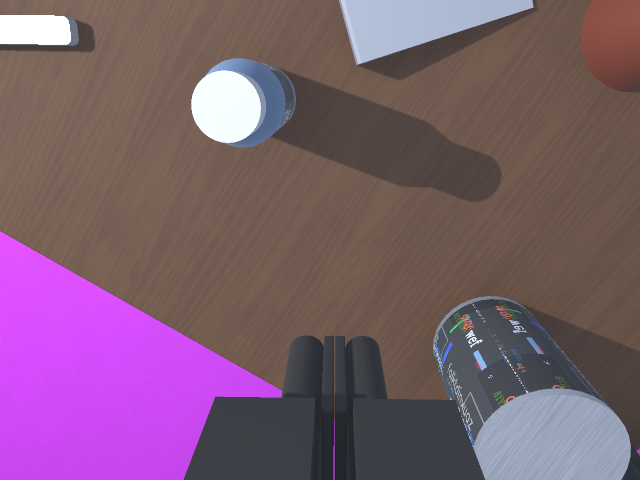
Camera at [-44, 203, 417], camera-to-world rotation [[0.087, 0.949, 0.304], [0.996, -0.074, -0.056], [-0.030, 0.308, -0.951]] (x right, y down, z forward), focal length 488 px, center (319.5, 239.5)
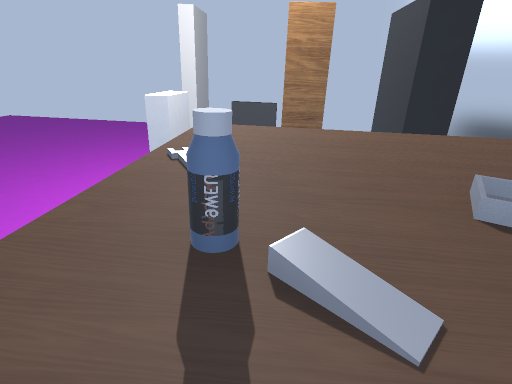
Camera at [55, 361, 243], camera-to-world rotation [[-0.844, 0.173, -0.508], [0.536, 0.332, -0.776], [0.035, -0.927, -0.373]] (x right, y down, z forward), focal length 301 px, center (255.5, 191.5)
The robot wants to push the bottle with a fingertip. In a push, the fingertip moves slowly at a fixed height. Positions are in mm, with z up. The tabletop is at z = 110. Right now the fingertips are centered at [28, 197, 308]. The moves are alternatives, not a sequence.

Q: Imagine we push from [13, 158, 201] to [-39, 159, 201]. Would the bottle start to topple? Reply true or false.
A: true

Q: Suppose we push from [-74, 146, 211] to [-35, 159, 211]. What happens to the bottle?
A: It starts to tip over.

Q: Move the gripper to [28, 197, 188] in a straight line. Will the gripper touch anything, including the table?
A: No.

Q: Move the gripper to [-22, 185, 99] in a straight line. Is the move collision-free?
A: No
